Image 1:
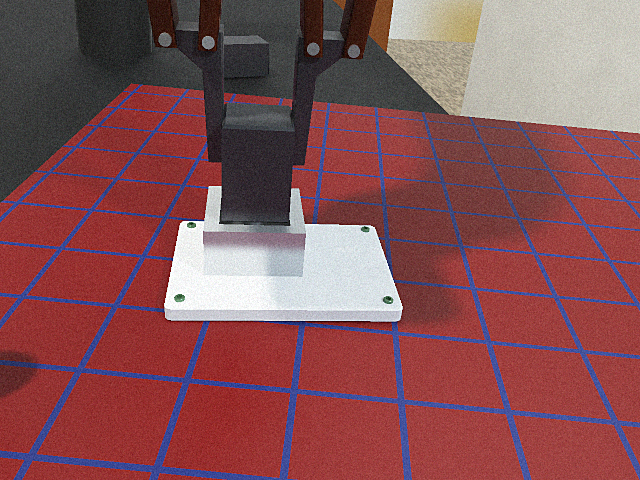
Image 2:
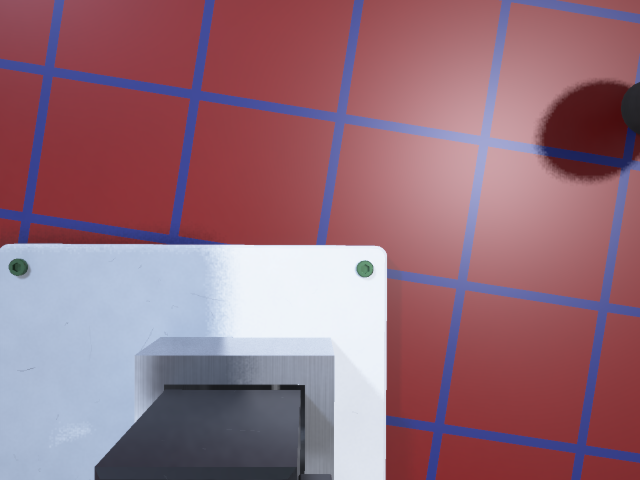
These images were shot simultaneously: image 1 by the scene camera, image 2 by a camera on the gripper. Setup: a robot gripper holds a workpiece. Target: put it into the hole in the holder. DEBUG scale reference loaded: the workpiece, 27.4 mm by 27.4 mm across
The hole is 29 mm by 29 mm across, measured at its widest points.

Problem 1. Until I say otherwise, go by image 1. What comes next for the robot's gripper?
It's lined up and straight, so guide it straight in.
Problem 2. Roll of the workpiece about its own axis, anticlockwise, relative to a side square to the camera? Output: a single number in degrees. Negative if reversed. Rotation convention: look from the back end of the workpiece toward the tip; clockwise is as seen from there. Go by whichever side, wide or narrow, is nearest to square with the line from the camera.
1
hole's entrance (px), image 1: (254,208)
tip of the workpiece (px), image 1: (255,208)
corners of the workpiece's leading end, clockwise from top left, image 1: (226,194), (283,195), (285,223), (224,221)
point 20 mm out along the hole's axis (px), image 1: (256,165)
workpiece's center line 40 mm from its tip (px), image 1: (258,118)
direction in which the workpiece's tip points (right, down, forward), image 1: [-0.08, 0.86, 0.50]
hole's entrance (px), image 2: (234,454)
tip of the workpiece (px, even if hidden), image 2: (233,454)
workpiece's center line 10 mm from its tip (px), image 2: (226,474)
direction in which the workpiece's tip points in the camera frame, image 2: [-0.02, -0.01, 1.00]
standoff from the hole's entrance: 0.2 mm
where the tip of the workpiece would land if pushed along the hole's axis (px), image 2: (233,454)
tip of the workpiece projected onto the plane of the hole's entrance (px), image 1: (255,208)
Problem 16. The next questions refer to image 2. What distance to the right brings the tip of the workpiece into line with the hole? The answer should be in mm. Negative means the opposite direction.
0.2
